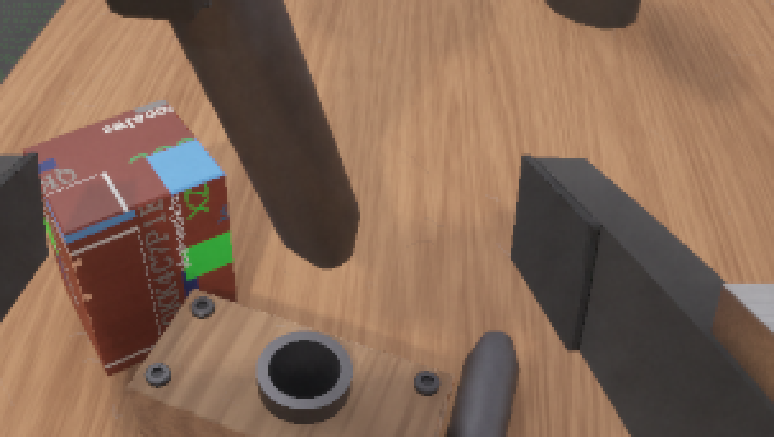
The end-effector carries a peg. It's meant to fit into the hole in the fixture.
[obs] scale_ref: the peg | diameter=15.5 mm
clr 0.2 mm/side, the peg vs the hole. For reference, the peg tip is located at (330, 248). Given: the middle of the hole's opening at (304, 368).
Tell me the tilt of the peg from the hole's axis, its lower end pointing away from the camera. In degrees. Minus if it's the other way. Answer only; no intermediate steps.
9.9
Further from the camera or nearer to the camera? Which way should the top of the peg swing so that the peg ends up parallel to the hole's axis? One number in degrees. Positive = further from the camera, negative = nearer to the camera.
9.9
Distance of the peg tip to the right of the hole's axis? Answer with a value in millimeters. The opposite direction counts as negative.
4.7
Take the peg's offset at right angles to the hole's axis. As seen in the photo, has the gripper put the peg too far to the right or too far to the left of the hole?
It has put it too far to the right.
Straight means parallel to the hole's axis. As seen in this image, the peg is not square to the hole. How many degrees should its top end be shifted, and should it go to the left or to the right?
15.2 degrees, to the right
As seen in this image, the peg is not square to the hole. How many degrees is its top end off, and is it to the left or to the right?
15.2 degrees, to the left
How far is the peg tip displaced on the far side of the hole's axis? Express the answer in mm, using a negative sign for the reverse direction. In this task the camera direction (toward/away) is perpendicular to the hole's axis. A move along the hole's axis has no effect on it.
4.9
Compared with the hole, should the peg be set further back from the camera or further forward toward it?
Further forward
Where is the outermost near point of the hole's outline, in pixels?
(303, 399)
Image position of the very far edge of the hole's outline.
(305, 340)
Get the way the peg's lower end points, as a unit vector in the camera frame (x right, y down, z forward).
[0.28, 0.53, 0.80]
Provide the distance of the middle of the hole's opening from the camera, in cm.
17.1 cm
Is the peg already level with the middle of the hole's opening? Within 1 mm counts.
No
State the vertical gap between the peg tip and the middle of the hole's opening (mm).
32.7
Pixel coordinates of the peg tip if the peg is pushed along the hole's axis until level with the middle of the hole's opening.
(326, 351)
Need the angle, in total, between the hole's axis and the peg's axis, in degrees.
18.1
